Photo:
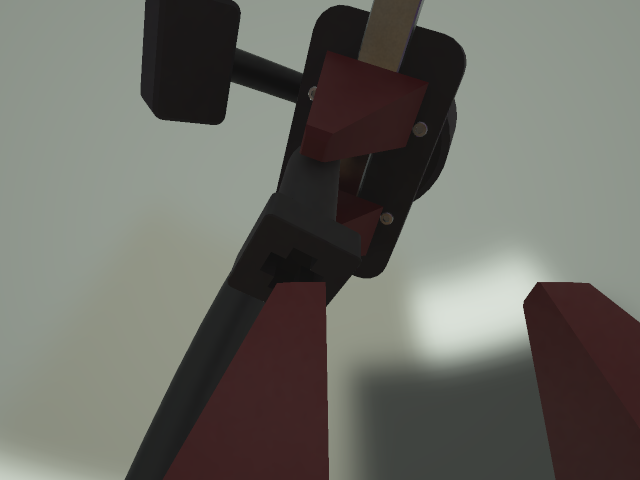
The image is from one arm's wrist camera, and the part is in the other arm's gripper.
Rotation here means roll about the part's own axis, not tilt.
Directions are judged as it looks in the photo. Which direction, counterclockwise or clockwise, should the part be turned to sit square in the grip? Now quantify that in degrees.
Counterclockwise, 15°
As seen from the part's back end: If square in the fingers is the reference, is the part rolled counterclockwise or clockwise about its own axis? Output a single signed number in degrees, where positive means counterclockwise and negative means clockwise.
15
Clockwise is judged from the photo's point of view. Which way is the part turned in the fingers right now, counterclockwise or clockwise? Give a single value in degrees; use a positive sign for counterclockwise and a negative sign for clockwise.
-15
